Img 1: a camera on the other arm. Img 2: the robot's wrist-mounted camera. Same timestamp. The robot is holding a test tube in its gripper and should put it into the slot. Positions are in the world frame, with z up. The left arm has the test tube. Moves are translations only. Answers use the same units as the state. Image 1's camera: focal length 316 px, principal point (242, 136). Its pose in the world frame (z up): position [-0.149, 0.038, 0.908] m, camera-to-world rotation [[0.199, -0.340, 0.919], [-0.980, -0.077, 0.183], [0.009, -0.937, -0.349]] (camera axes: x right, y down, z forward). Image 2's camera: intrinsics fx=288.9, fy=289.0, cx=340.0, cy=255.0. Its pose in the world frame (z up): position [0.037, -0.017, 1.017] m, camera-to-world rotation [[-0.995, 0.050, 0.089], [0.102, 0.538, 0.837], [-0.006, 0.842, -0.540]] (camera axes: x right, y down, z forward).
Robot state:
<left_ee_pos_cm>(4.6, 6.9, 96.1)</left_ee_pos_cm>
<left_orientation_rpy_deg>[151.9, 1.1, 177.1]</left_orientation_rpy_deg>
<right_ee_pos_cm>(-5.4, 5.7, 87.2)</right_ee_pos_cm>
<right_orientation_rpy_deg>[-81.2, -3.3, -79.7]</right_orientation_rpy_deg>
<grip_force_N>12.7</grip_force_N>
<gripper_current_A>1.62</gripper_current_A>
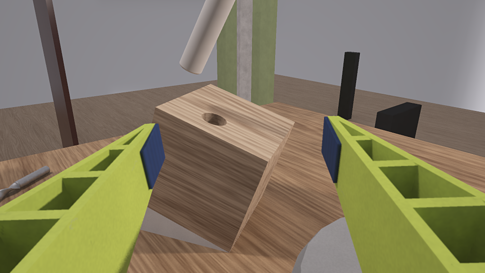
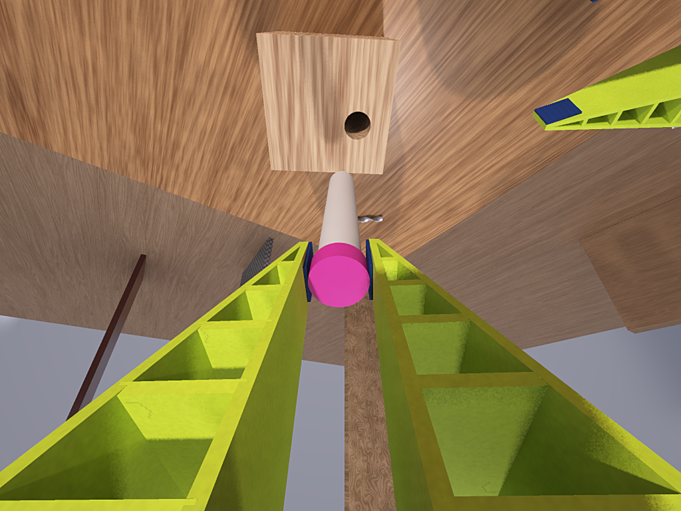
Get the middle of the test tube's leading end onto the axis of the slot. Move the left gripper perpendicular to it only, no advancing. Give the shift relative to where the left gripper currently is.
(-1.3, -2.6, -0.9)
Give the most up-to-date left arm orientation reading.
[151.9, 1.1, 177.1]
